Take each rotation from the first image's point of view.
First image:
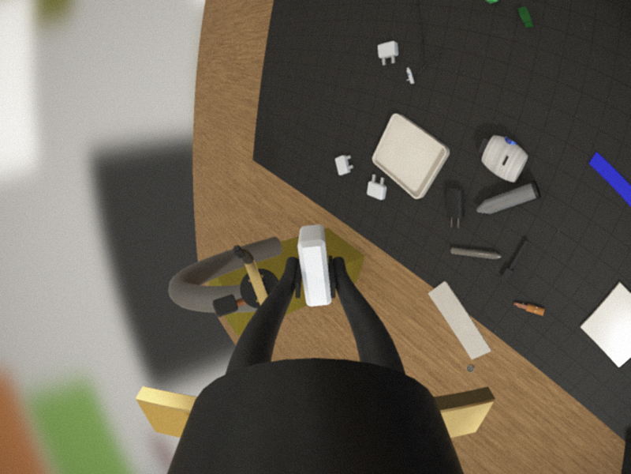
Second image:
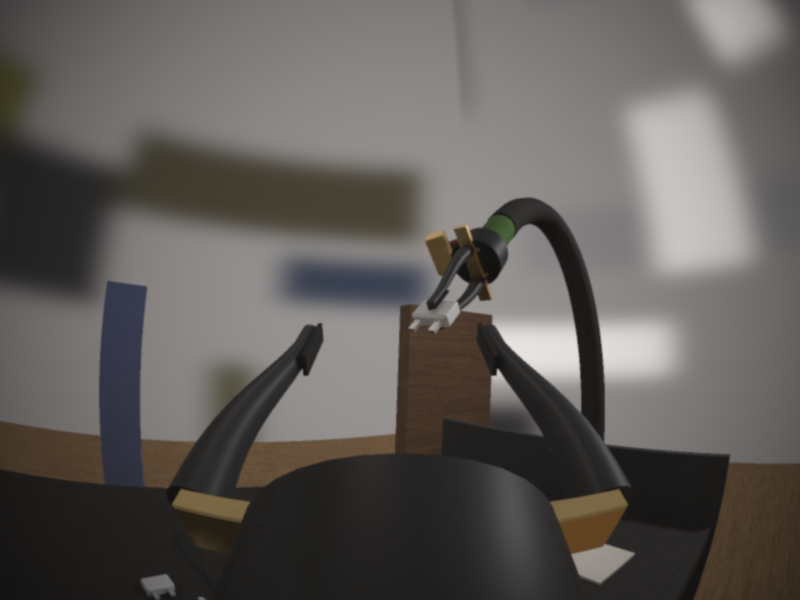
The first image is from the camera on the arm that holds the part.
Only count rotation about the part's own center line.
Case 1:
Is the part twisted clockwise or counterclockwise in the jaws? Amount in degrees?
7 deg counterclockwise
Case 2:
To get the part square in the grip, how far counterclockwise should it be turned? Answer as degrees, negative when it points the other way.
-7
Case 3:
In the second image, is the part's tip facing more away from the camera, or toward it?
Toward
